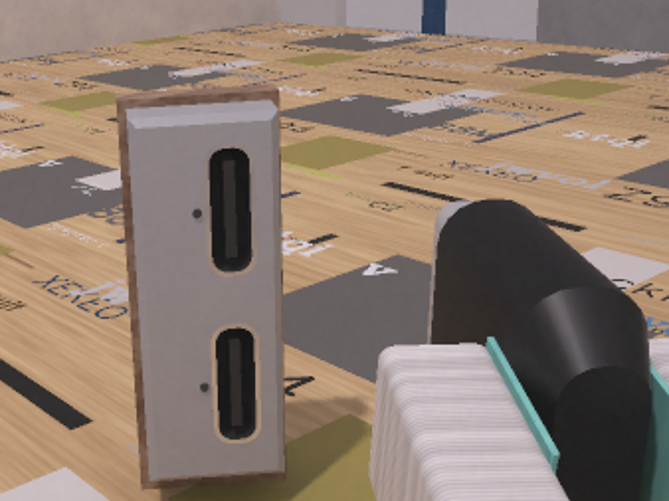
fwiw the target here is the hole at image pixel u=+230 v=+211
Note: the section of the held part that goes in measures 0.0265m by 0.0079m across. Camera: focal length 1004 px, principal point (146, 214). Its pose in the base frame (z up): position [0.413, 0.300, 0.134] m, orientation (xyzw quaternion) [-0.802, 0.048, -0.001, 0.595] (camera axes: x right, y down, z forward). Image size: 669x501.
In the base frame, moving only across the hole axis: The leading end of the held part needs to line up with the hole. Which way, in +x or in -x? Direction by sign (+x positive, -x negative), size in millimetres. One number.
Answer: -21.9
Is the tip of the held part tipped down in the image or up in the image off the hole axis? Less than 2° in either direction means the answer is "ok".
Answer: ok
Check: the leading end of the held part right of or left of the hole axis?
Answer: right
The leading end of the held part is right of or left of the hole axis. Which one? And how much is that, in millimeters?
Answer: 21.3 mm right
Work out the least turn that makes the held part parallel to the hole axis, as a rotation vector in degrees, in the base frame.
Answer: [-1, 0, 3]
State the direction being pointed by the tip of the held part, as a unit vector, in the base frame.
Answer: [0.08, 1.00, 0.02]
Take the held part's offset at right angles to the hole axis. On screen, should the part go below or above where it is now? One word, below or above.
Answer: below
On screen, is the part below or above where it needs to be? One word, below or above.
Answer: above
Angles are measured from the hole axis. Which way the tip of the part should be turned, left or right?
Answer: It should be turned to the left.
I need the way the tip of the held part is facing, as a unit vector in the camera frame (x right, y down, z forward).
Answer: [0.01, -0.31, 0.95]
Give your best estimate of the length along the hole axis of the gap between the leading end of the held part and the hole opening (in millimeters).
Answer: 76.0
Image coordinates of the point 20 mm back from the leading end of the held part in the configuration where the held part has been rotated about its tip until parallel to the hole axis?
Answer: (518, 358)
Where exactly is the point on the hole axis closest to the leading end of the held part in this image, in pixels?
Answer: (296, 371)
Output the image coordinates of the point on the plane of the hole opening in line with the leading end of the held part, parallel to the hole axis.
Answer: (335, 159)
